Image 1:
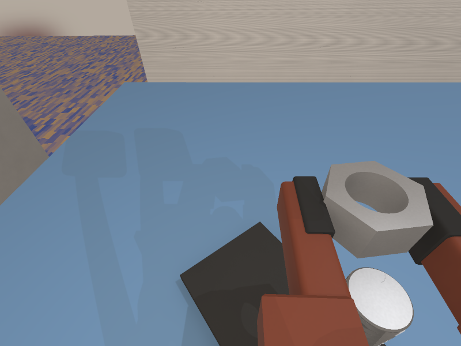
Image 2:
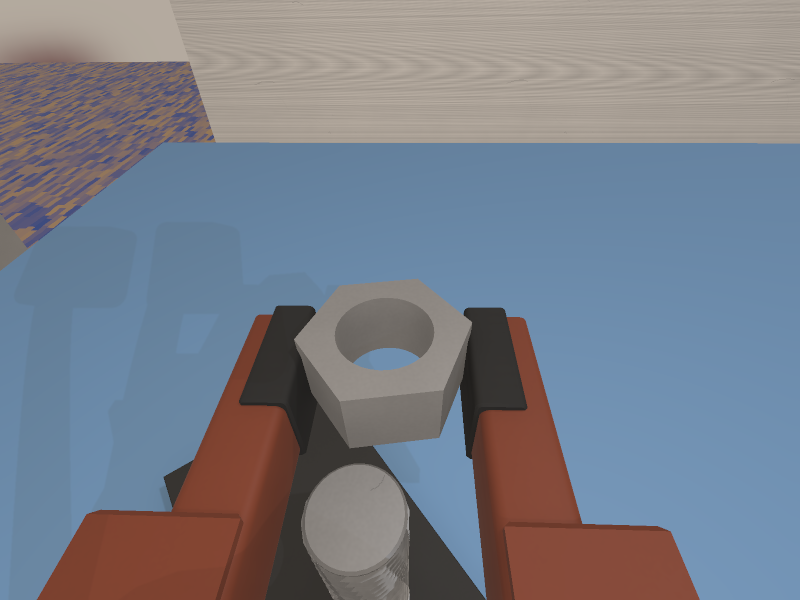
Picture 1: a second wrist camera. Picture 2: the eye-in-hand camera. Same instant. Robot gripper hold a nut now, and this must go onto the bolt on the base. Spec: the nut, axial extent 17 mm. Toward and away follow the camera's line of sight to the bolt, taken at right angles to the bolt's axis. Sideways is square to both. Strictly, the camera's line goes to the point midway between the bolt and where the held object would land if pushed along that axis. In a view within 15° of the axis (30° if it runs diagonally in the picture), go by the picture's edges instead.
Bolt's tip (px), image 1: (379, 295)
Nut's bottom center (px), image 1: (358, 219)
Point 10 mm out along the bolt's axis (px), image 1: (394, 282)
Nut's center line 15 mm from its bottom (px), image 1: (373, 194)
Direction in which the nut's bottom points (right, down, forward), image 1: [0.02, 0.74, 0.67]
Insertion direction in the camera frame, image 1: [0.01, 0.74, 0.68]
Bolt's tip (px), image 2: (355, 513)
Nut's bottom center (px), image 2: (387, 380)
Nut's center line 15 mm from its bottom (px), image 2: (385, 337)
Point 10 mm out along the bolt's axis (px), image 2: (349, 490)
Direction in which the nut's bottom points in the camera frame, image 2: [0.02, 0.74, 0.67]
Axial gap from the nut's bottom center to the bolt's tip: 0.2 mm
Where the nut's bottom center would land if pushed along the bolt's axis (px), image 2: (387, 381)
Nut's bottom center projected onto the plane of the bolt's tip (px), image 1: (358, 219)

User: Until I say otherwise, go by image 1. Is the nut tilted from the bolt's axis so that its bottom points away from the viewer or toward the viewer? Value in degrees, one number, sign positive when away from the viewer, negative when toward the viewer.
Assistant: 0

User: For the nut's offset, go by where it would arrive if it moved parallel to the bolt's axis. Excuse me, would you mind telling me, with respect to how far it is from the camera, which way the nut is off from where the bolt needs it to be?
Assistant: Too far from the camera

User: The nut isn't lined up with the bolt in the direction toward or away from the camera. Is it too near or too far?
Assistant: Too far
